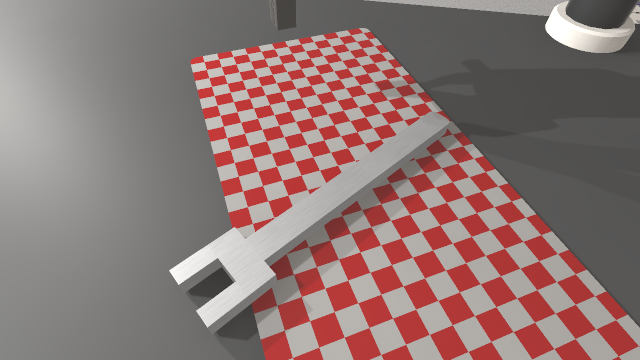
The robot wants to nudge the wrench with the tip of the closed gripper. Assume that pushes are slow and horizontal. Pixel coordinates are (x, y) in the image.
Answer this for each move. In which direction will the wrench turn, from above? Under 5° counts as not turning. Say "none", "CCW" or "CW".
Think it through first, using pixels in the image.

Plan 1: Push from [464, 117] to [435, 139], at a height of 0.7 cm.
Center of mass: [328, 201]
Looking along the push, its line passes 1.3 cm left of the center of mass.
The fingertip meets that side 45° from head-on, so it slides along it, and the force ends up near the center of mass.
Answer: none
